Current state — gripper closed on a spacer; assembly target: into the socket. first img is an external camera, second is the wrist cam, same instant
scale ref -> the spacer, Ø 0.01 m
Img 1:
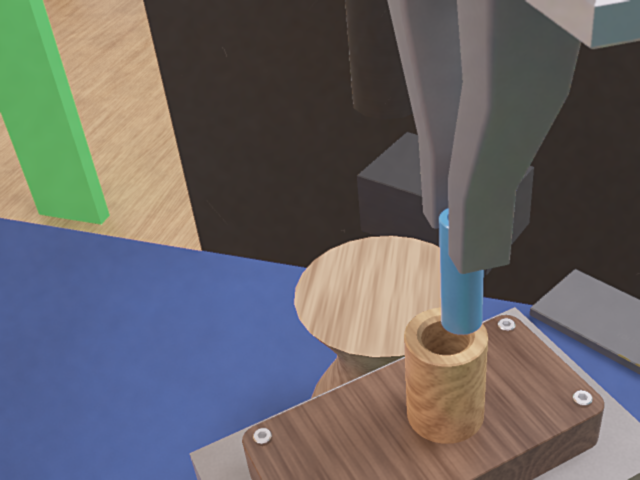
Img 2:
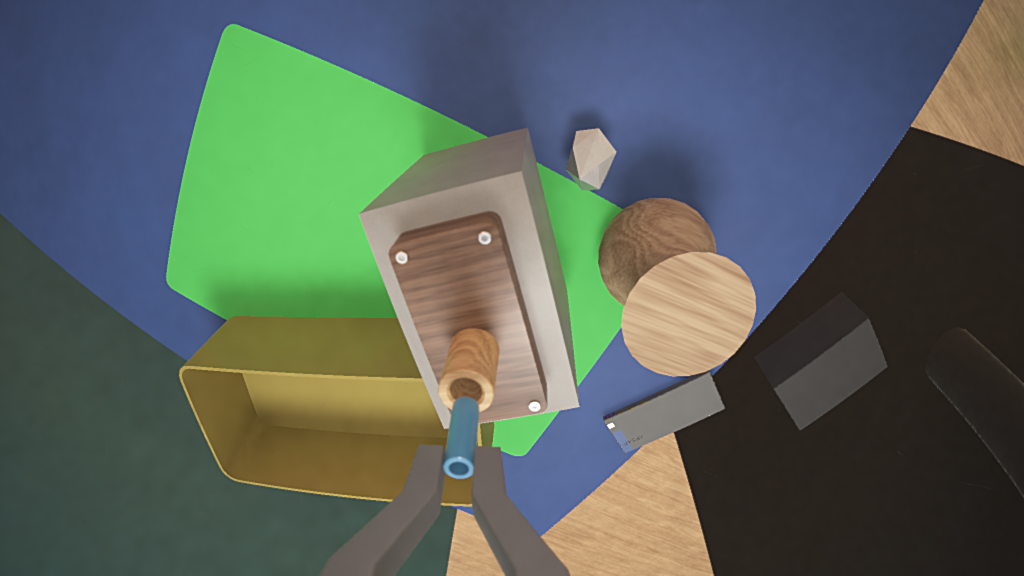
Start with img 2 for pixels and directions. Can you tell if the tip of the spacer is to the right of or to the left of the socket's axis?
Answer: right

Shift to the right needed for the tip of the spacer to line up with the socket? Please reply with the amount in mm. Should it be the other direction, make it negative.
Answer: -1.1

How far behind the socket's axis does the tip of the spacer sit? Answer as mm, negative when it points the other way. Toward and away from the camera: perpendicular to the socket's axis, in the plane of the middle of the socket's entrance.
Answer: 4.1
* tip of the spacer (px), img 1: (461, 321)
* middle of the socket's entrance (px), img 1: (445, 334)
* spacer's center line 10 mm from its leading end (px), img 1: (461, 289)
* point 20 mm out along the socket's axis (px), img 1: (445, 272)
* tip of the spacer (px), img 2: (465, 407)
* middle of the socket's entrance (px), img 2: (465, 393)
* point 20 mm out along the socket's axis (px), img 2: (458, 429)
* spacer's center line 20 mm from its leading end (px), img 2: (461, 445)
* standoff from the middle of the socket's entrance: 3.2 mm
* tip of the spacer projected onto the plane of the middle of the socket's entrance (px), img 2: (466, 402)
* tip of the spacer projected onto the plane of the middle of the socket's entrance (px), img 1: (461, 330)

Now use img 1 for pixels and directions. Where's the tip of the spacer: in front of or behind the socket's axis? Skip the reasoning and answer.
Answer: behind
